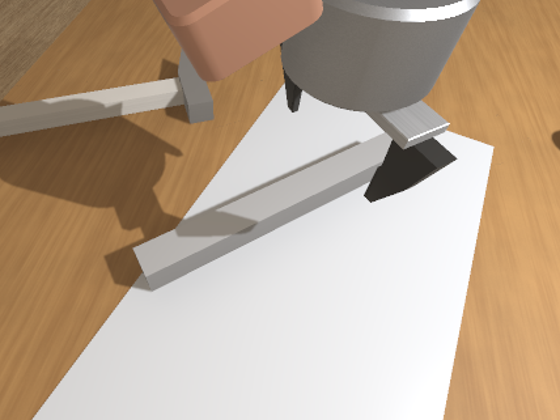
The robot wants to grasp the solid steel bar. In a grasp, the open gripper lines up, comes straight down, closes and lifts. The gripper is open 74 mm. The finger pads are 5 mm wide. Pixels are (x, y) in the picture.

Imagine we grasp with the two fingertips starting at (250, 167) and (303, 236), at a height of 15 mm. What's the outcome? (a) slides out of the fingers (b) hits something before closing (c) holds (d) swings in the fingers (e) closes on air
c
